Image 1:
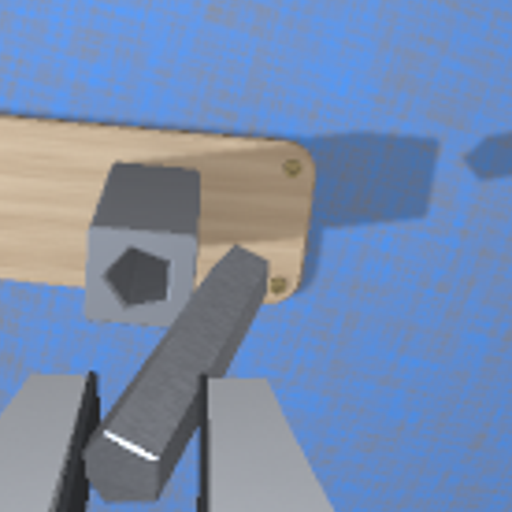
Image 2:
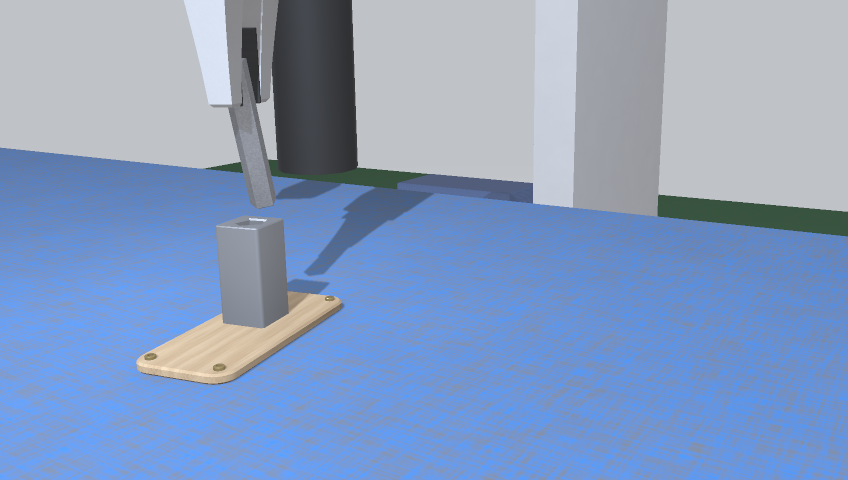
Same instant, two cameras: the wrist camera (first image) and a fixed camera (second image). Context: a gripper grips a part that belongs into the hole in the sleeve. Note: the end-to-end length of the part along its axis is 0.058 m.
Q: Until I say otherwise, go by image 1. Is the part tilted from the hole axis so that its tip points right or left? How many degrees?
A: right, 16°

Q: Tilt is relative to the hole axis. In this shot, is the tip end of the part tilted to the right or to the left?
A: It's tilted to the right.

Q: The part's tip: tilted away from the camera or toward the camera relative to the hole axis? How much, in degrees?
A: 0°

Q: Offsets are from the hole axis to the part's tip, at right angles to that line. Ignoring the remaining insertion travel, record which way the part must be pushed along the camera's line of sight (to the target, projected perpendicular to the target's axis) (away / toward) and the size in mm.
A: Away, 3.7 mm

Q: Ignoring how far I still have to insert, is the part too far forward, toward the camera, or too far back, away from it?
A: It's too far forward.
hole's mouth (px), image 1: [139, 280]
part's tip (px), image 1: [243, 272]
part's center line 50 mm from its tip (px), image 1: [143, 434]
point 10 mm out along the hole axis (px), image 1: [135, 305]
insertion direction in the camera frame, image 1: [0.01, -0.23, 0.97]
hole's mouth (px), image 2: [249, 221]
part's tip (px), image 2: [264, 203]
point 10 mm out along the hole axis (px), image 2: [248, 195]
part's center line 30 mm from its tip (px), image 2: [248, 133]
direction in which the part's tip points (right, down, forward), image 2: [0.11, 0.87, 0.47]
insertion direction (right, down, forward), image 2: [0.02, 0.97, 0.23]
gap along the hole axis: 3.5 mm
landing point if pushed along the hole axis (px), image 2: [264, 211]
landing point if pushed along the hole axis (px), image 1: [242, 264]

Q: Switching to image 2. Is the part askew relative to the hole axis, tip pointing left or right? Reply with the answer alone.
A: right

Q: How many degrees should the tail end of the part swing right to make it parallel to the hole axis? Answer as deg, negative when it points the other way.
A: +8
